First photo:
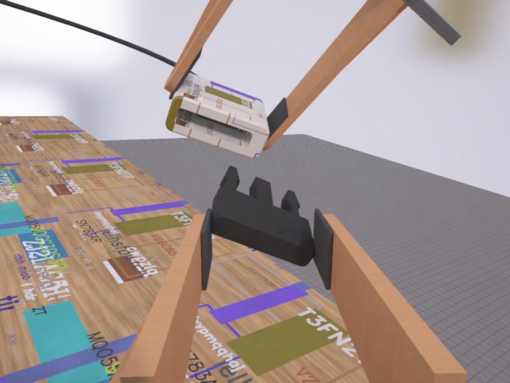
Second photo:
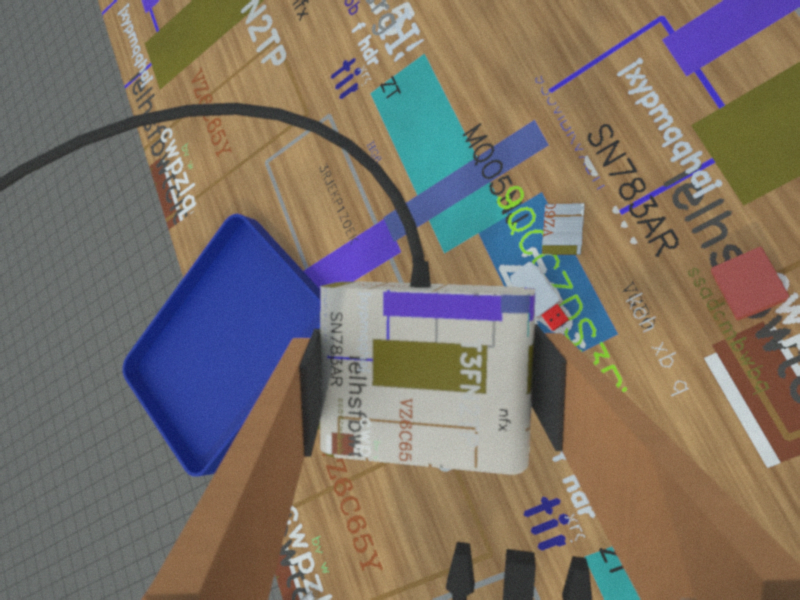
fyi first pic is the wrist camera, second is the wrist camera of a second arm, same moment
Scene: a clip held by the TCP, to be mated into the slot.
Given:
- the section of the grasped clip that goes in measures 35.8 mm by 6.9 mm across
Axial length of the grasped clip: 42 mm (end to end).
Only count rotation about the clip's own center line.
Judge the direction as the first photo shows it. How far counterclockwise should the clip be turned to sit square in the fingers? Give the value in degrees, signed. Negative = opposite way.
+25
